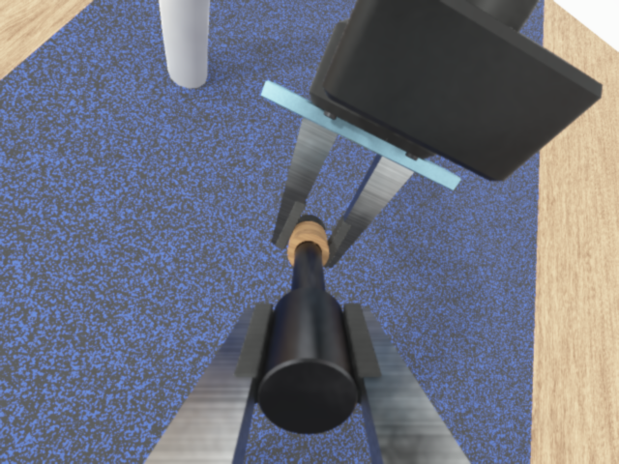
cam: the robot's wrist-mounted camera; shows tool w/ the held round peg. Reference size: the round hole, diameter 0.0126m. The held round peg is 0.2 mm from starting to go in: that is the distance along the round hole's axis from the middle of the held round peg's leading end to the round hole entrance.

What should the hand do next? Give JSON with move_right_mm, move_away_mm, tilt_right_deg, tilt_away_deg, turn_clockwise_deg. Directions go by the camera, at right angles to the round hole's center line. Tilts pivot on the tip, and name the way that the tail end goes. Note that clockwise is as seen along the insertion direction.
{"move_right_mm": 0.0, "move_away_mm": 0.0, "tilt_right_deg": 0, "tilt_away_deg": 0, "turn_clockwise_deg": 0}
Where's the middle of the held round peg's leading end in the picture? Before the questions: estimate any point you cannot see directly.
(308, 253)
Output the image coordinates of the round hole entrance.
(308, 253)
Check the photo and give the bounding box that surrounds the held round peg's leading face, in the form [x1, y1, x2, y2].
[298, 244, 317, 262]
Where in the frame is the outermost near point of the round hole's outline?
(308, 240)
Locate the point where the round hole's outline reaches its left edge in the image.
(294, 253)
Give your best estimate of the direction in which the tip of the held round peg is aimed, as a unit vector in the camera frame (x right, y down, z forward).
[0.00, -0.33, 0.95]
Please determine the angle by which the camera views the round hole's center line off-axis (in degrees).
24°
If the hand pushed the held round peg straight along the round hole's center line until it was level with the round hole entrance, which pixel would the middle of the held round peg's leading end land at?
(308, 253)
